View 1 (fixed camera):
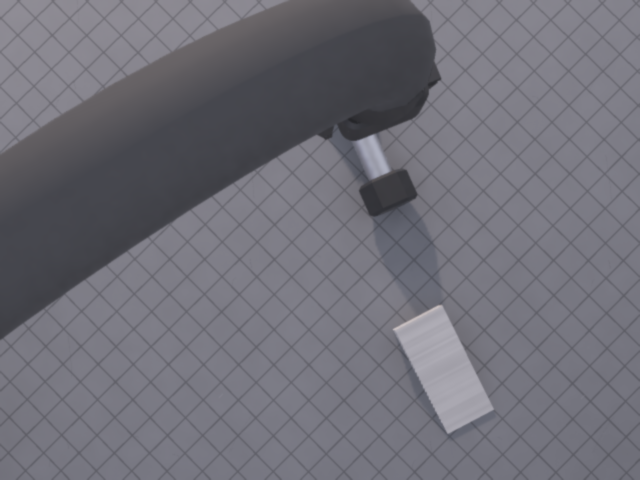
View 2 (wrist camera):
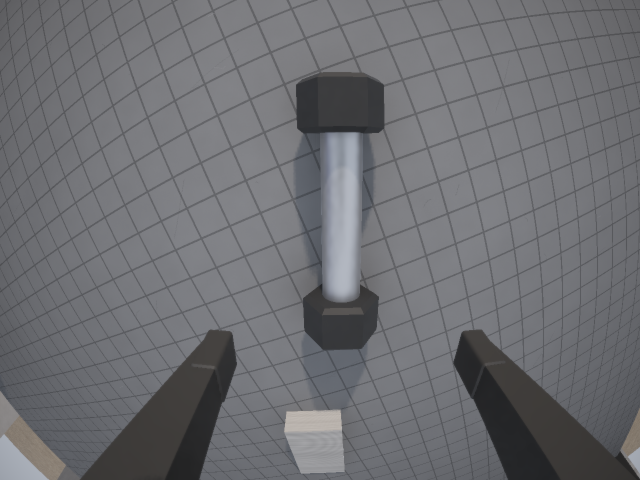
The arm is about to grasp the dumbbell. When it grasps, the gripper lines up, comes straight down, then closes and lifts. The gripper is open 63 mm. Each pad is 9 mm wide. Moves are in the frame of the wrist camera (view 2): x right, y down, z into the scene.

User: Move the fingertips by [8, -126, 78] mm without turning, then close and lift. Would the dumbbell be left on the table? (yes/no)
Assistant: yes

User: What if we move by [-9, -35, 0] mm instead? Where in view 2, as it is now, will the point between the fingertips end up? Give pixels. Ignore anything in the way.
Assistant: [314, 222]

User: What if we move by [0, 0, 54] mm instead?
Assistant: [338, 310]

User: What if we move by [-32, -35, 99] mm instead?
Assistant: [278, 231]

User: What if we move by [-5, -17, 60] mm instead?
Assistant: [327, 269]

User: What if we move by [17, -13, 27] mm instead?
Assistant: [392, 290]

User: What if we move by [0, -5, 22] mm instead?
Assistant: [344, 315]

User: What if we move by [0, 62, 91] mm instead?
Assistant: [333, 396]
